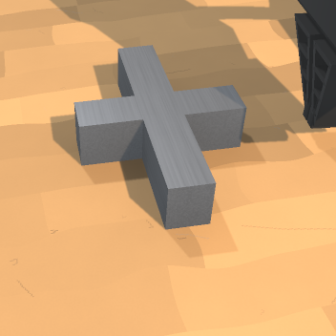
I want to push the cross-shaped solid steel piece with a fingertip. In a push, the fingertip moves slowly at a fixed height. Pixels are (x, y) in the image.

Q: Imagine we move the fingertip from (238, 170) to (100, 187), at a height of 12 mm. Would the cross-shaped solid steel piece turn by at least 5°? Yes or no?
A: Yes
